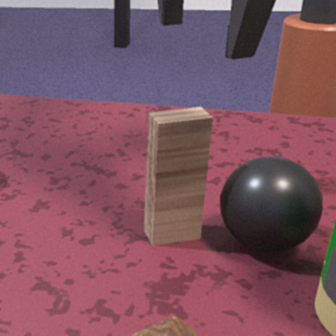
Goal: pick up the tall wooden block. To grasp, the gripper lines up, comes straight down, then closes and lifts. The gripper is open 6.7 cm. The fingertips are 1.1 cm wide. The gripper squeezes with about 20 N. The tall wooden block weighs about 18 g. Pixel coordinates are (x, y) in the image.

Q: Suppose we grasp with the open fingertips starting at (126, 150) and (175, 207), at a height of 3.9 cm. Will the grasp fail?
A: No.
